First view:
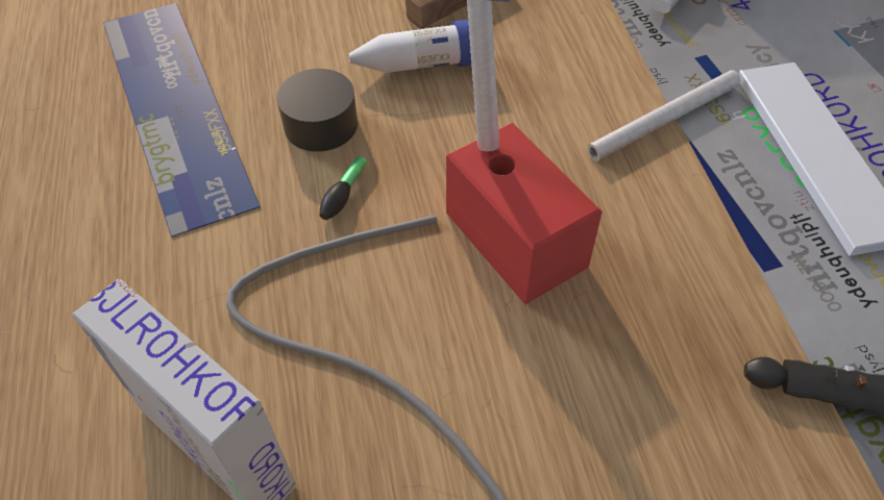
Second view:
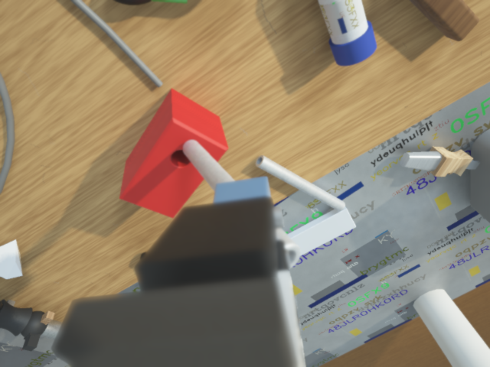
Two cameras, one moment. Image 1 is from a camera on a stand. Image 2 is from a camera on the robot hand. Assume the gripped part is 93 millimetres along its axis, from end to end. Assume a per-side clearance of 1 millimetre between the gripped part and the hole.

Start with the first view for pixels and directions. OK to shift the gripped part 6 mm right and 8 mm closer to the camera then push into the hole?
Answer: No. Tilt the gripped part's rear end 6° right and 16° closer to the camera, pivoting on its leading end. Then make that move, and guide it straight in.
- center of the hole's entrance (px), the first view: (501, 164)
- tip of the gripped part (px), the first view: (488, 145)
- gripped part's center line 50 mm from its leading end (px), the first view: (481, 28)
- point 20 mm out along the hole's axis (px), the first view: (504, 129)
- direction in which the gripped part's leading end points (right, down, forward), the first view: [0.09, 0.80, 0.60]
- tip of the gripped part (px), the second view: (191, 148)
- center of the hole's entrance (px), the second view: (181, 159)
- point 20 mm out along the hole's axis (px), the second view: (182, 181)
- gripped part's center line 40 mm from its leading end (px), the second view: (219, 180)
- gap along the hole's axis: 2 mm
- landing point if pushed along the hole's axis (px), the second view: (191, 145)
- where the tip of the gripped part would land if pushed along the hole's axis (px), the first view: (488, 149)
